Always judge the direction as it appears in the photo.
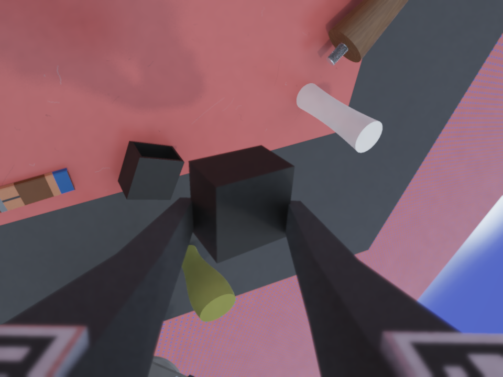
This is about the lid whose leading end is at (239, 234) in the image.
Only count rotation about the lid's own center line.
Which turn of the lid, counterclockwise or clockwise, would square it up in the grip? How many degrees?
32° clockwise

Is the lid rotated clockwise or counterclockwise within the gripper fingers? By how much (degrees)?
32° counterclockwise
